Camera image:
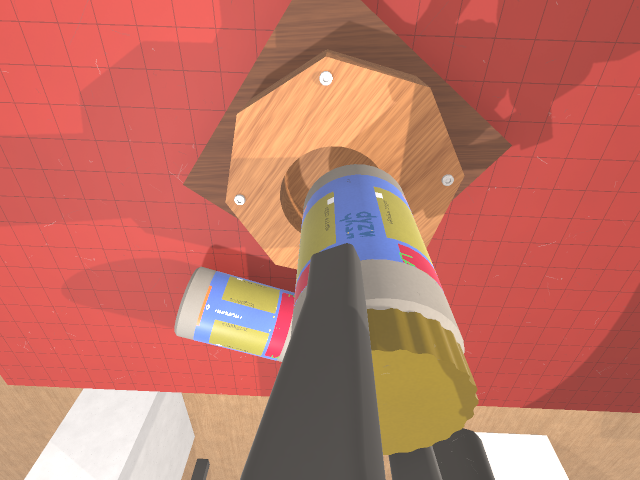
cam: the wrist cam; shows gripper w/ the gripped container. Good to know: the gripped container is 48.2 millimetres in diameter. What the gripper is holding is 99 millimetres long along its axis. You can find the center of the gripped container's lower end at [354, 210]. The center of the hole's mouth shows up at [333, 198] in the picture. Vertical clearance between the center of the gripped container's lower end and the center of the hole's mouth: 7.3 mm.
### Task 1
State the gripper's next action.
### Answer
Move the gripped container 9.7 mm left and 3.2 mm towards the camera. Then push it straight in.
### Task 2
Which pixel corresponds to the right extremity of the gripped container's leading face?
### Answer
[400, 207]
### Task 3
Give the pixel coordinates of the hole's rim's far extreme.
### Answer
[336, 242]
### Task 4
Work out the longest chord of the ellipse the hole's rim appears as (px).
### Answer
107
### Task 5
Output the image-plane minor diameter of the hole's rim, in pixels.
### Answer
96
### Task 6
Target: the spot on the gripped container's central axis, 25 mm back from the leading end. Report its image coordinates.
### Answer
[358, 240]
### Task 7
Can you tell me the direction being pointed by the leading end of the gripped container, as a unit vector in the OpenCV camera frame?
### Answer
[0.01, -0.56, 0.83]
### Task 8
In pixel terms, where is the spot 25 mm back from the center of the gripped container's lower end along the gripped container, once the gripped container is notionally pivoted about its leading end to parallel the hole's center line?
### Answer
[357, 239]
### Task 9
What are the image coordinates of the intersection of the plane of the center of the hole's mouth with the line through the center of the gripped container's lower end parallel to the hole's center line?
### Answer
[353, 203]
